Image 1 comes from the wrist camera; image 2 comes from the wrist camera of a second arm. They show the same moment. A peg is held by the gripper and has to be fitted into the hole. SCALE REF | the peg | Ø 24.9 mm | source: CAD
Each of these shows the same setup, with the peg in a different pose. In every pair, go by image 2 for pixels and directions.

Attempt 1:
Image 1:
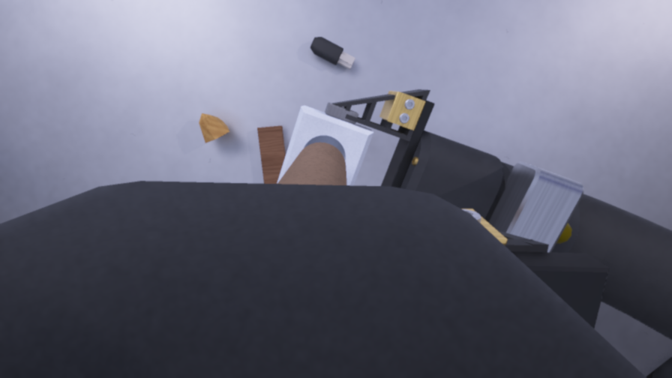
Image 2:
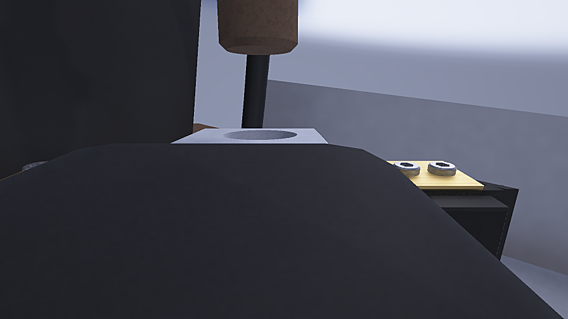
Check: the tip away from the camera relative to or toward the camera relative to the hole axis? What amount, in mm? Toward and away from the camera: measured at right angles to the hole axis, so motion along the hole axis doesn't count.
0.0 mm
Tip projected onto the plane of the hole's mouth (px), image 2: (260, 134)

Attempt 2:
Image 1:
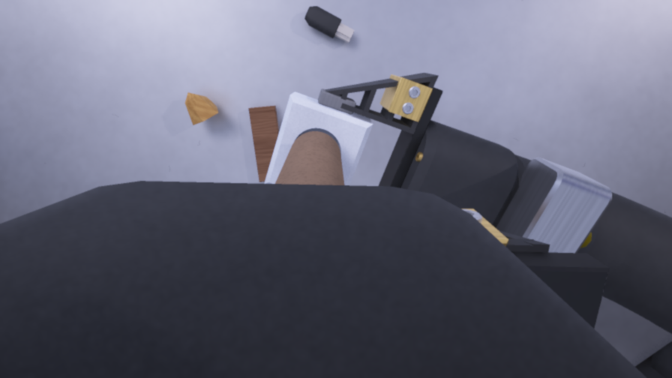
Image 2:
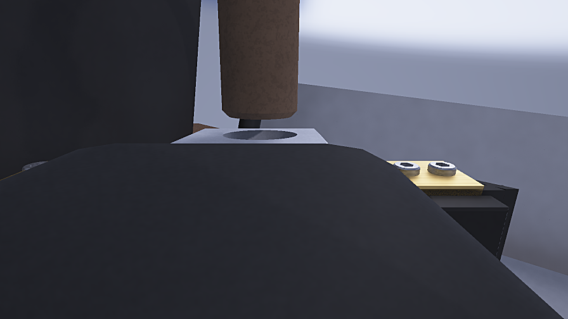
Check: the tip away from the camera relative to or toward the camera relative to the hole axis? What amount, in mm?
Away, 0.1 mm
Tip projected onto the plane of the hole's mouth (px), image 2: (260, 134)
